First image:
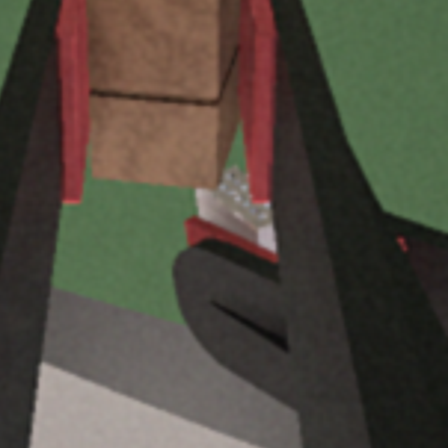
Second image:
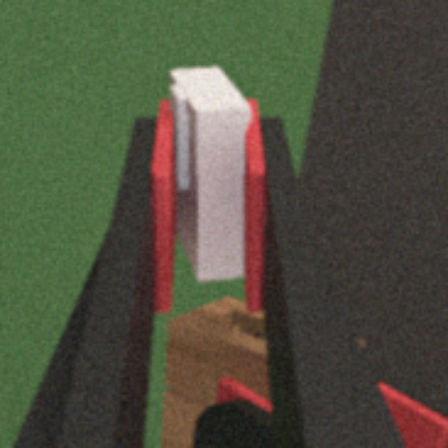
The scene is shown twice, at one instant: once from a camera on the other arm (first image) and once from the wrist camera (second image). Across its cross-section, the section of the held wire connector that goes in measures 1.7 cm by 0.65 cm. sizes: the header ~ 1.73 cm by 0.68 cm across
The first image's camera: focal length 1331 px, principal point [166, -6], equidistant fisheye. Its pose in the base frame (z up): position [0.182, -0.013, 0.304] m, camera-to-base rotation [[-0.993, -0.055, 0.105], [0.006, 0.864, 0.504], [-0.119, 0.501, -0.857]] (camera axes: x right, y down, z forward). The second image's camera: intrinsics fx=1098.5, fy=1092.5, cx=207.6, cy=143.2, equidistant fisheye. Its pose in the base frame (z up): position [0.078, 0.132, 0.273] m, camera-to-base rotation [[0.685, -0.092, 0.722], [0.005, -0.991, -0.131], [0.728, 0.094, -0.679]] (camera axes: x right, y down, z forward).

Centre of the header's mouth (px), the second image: [265, 330]
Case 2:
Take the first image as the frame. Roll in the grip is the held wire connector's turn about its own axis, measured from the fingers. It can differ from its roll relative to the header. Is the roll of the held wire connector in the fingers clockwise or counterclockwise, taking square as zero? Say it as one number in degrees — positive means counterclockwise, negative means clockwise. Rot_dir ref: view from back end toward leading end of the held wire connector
12
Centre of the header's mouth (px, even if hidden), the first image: [176, 129]
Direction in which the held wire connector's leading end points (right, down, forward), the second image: [0.00, 0.94, 0.35]
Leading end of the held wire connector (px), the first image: [245, 196]
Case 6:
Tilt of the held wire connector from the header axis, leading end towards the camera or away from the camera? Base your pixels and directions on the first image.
Away
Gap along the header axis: 12.4 mm
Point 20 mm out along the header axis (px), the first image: [178, 261]
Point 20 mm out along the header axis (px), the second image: [276, 201]
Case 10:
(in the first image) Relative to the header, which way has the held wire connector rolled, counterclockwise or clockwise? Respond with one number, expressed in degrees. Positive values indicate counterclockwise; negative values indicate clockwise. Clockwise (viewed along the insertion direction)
-39
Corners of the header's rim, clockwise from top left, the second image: [205, 320], [232, 309], [327, 340], [301, 353]
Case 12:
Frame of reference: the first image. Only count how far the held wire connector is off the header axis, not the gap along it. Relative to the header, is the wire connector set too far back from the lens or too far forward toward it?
Too far back from the lens, 4.1 mm.
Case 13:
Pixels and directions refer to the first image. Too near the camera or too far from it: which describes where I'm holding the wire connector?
Too far from it.
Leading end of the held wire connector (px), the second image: [208, 253]
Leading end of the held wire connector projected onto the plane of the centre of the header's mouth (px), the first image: [247, 113]
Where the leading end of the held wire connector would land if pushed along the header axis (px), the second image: [203, 333]
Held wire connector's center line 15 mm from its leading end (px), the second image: [208, 155]
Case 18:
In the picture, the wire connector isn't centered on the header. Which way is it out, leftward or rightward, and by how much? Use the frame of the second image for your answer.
Leftward, 9.1 mm
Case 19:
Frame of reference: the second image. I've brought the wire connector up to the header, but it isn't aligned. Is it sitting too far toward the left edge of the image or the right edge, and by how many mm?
The left edge, 9.1 mm
